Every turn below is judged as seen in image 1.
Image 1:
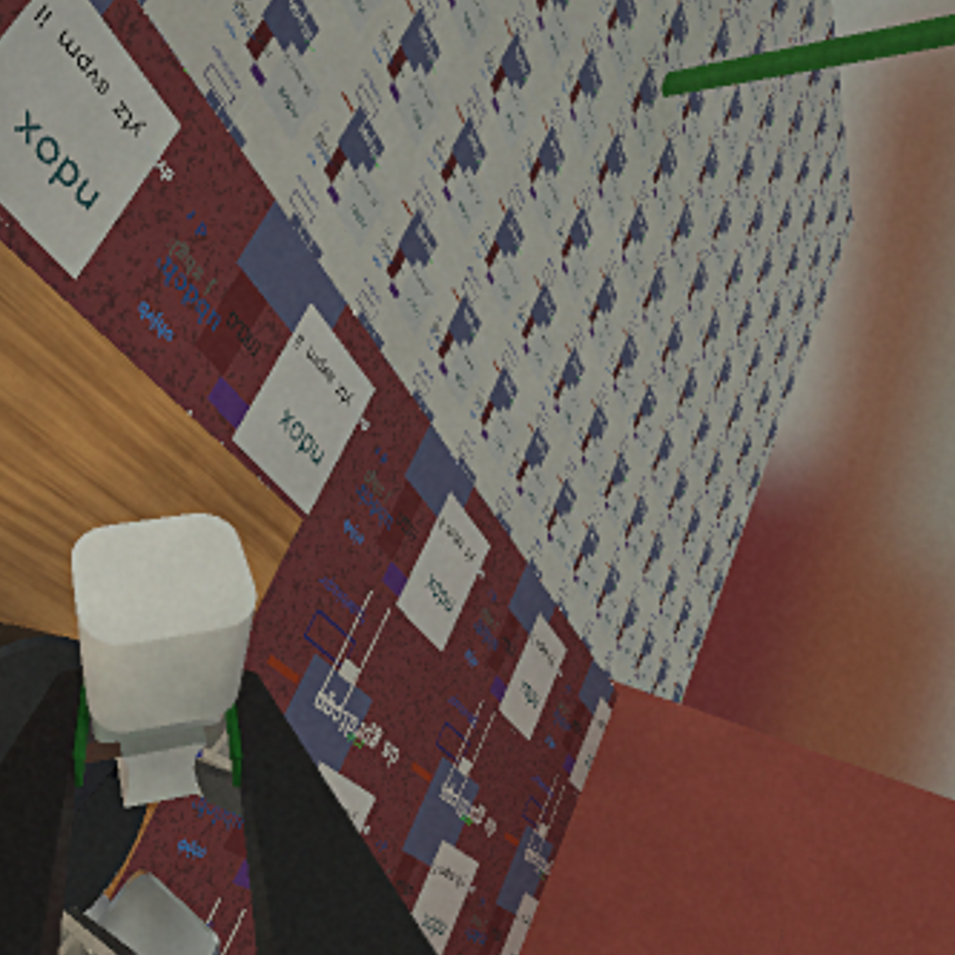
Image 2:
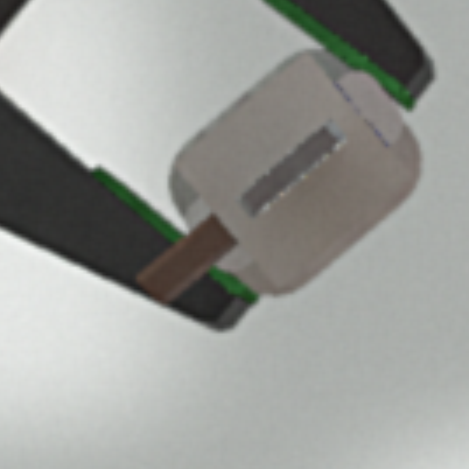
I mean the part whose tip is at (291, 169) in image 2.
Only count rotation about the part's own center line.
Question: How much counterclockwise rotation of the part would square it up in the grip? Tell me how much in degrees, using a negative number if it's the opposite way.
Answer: -11
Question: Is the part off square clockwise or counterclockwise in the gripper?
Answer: Counterclockwise
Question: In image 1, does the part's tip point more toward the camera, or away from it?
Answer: Away
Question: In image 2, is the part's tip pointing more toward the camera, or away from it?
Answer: Toward
